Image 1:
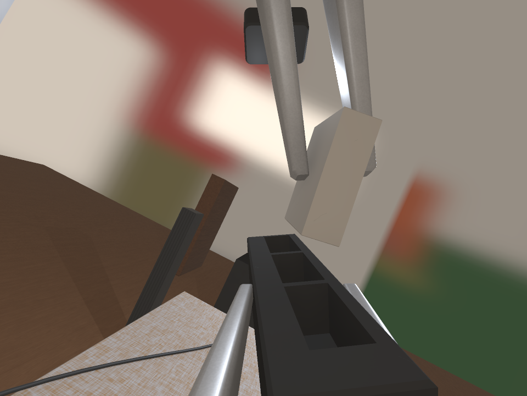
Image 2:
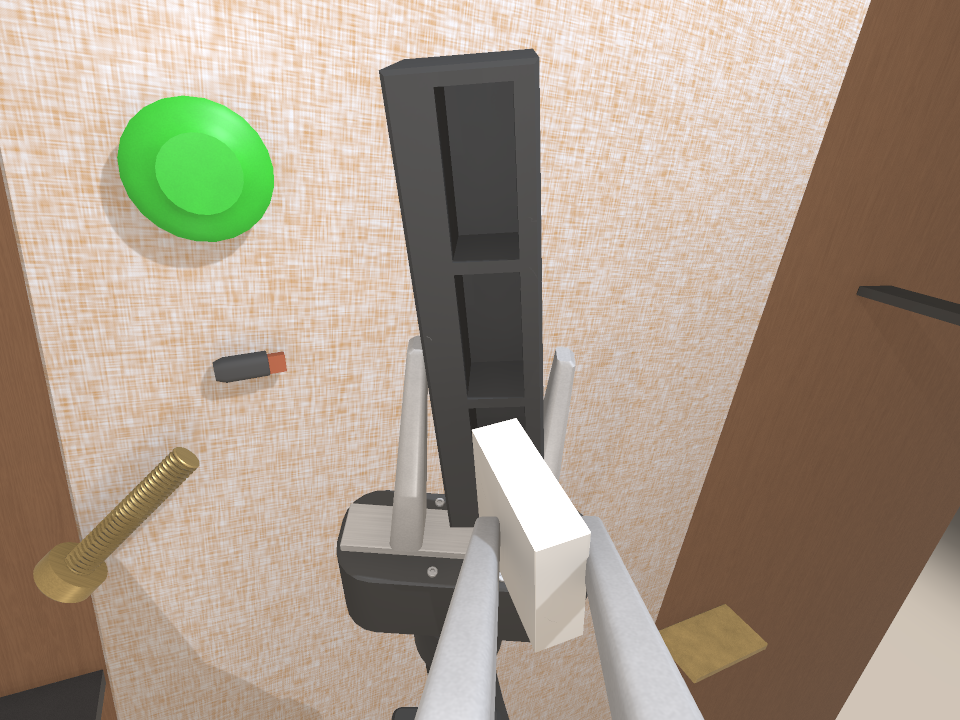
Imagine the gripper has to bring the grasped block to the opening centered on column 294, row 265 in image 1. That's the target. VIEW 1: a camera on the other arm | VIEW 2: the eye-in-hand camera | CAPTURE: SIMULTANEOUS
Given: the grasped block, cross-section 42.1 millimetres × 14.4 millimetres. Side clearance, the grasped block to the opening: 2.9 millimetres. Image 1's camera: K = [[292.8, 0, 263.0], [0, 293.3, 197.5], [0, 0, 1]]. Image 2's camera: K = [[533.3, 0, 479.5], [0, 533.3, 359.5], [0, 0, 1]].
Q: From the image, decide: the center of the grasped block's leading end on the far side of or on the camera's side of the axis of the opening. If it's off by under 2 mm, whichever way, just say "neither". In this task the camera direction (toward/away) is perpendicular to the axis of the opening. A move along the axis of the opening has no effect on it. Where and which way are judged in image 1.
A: camera's side
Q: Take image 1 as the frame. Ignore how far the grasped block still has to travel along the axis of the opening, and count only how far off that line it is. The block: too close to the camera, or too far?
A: Too close
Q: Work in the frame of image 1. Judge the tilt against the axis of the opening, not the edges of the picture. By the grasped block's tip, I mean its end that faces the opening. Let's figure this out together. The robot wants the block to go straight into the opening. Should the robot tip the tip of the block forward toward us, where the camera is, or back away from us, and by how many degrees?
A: Back away from us, 5 degrees.
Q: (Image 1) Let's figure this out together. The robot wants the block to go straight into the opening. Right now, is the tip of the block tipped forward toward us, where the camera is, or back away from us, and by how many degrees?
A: Forward toward us, 5 degrees.
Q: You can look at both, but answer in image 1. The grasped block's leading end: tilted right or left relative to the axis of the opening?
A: left
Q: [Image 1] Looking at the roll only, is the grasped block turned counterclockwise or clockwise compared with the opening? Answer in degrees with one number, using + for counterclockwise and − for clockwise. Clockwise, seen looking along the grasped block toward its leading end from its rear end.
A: -1
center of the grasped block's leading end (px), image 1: [307, 230]
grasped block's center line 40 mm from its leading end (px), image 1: [337, 140]
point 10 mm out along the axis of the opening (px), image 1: [293, 247]
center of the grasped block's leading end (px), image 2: [496, 474]
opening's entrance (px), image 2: [491, 340]
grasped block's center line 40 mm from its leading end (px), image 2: [549, 574]
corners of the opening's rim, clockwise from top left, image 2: [453, 275], [520, 271], [524, 397], [467, 399]
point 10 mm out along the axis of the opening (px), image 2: [490, 357]
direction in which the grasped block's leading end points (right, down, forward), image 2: [-0.32, -0.49, 0.81]
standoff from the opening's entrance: 26.4 mm
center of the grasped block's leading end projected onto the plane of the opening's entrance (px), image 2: [497, 421]
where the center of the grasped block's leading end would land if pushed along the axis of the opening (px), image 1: [309, 290]
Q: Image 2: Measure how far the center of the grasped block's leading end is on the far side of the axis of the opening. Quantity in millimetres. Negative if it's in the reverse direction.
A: 34.5
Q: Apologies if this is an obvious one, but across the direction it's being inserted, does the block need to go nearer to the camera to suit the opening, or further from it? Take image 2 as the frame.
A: nearer
